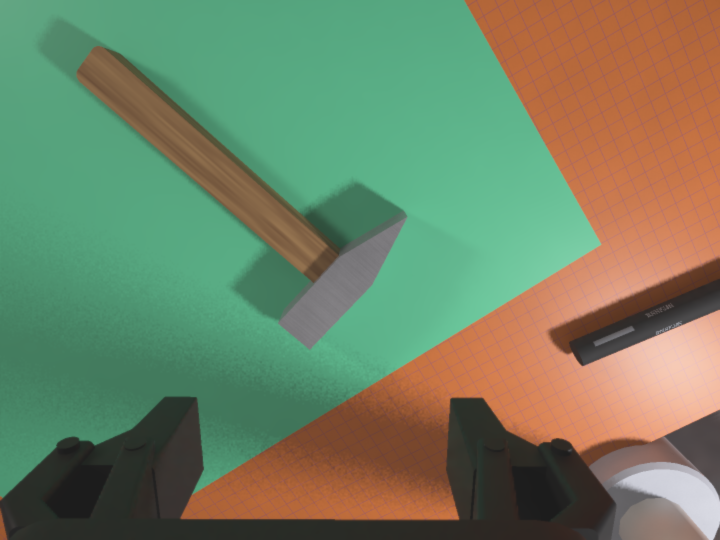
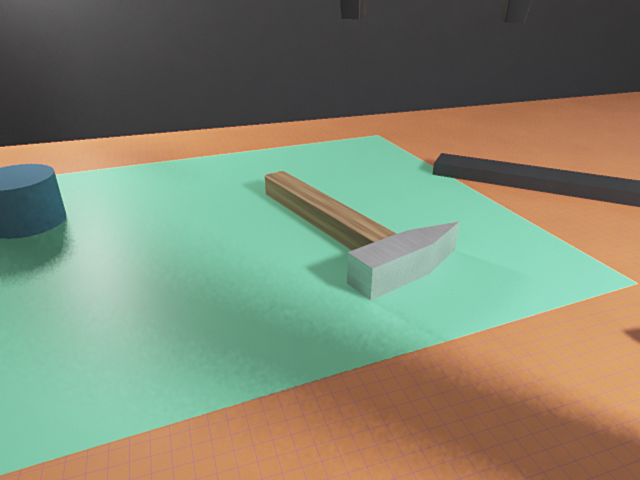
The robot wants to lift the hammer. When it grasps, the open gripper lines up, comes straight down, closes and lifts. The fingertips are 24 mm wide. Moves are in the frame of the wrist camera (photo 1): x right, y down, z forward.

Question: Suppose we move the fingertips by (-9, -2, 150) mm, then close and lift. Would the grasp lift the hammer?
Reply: No

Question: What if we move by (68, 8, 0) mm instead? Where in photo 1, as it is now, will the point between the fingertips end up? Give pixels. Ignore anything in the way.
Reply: (563, 464)

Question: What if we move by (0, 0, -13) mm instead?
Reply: (320, 453)

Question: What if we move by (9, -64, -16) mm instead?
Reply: (353, 199)

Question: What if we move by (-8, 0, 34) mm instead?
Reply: (309, 402)

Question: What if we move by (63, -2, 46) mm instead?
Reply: (500, 389)
